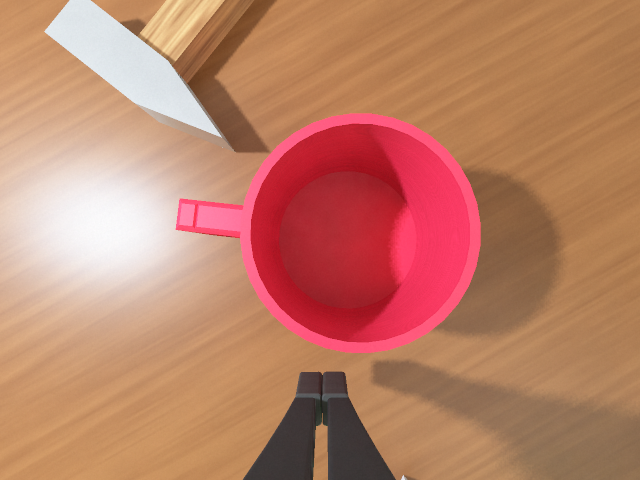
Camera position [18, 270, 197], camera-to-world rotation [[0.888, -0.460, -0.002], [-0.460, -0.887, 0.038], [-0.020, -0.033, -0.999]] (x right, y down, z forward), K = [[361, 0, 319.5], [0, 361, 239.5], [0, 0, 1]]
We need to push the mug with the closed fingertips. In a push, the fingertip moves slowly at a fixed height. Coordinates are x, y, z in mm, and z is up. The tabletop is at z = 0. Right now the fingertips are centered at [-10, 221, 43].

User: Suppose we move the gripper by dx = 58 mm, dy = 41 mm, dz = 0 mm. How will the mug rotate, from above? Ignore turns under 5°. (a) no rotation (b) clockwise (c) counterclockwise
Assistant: c

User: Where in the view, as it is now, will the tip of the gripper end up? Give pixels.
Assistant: [399, 236]

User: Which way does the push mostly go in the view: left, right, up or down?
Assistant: up

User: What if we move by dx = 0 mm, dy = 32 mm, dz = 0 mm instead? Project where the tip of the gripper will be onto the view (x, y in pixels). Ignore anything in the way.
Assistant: [287, 316]

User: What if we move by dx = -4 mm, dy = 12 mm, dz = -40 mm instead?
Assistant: [305, 340]

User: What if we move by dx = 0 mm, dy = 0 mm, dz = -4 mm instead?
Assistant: [322, 382]

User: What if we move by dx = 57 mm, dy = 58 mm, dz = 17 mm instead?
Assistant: [384, 193]
